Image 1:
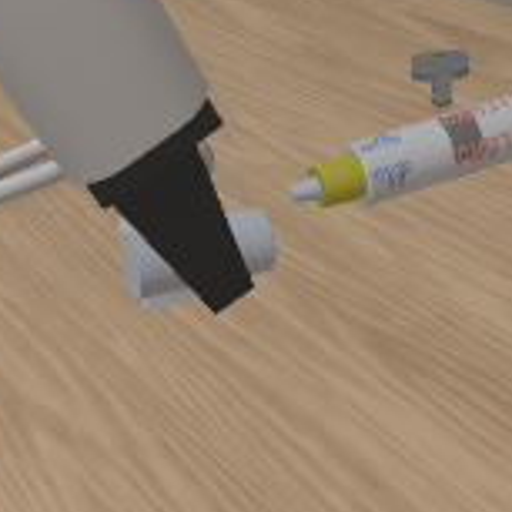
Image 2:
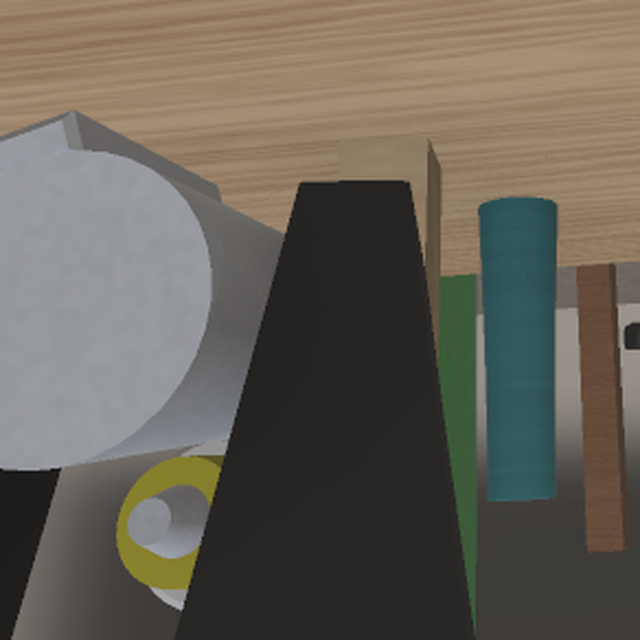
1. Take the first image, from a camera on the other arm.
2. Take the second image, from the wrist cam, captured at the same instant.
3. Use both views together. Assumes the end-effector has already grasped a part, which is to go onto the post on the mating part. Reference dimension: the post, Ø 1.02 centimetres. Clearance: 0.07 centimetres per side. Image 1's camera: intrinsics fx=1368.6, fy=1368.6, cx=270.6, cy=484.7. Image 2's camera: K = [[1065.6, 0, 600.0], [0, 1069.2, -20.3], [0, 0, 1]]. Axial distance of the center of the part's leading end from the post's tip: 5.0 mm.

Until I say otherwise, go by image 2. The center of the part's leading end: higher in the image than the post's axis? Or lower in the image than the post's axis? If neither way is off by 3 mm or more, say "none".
Higher
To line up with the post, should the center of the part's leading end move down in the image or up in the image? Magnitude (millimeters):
Down, 13.6 mm
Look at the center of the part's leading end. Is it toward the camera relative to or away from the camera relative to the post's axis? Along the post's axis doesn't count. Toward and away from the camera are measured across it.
Toward
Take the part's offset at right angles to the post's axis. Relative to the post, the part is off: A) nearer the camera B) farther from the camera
A
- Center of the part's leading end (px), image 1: (264,239)
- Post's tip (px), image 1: (291,195)
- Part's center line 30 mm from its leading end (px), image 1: (134,266)
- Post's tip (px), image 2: (149,521)
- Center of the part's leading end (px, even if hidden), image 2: (251,331)
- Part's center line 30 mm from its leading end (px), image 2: (66,304)
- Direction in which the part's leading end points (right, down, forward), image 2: [-0.02, 0.35, 0.94]
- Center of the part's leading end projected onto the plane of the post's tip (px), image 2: (269,340)
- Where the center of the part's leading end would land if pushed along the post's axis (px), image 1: (284,233)
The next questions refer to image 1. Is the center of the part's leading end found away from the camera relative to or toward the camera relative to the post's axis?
Away
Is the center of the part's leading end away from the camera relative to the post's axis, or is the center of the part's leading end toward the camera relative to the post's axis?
Away
